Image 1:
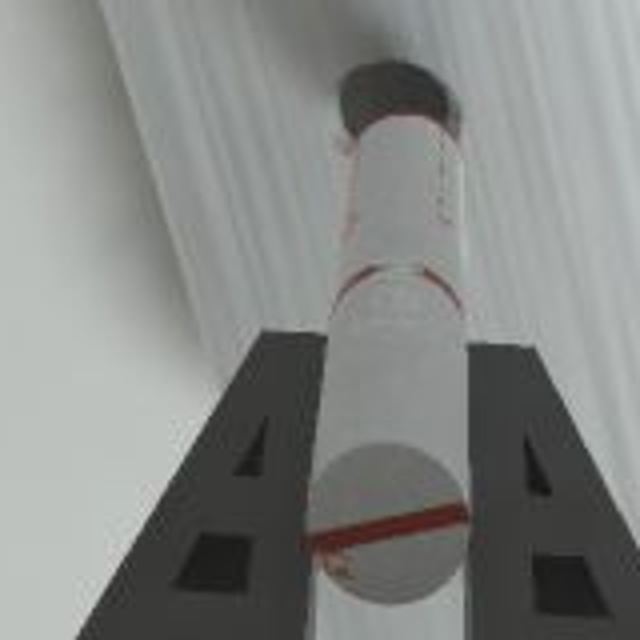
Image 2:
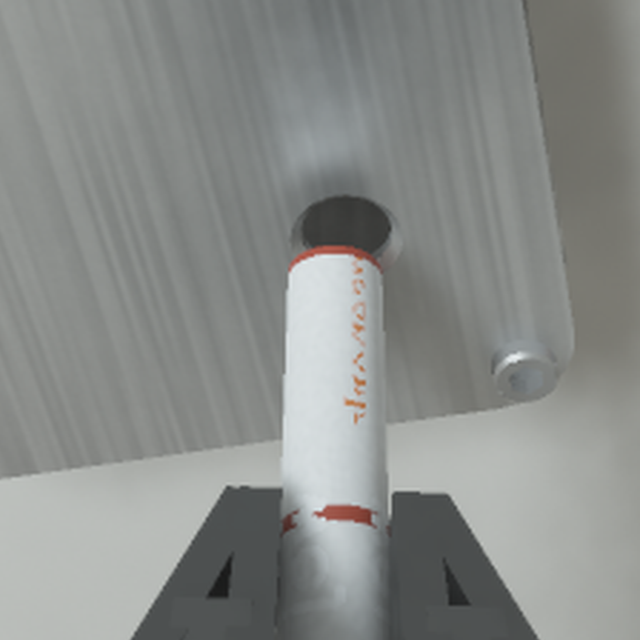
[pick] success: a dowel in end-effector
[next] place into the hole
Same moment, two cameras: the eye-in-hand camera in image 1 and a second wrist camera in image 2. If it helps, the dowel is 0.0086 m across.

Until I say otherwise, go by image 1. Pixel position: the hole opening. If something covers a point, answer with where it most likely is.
(393, 117)

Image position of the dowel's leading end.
(406, 167)

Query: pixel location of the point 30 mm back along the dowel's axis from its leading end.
(393, 414)

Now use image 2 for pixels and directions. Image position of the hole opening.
(346, 240)

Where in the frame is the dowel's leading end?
(335, 271)

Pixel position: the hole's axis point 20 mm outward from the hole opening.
(348, 418)

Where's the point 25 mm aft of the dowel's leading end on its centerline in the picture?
(334, 579)

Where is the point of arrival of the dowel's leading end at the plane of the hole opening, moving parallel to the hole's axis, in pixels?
(335, 235)

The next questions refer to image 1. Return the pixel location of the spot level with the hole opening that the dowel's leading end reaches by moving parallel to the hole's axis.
(407, 123)

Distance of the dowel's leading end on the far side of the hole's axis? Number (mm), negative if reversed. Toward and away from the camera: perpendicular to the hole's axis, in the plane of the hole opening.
0

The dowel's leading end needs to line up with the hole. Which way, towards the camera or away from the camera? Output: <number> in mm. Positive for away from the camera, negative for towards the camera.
0

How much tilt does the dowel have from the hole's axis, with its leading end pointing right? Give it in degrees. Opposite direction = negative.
1

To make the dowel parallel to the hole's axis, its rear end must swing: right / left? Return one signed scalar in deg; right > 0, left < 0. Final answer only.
1

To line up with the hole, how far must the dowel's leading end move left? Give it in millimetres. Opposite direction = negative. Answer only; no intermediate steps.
1

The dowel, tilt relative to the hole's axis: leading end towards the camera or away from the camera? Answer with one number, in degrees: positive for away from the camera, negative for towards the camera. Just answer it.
16

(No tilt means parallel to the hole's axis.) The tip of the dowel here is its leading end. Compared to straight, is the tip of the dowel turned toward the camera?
No
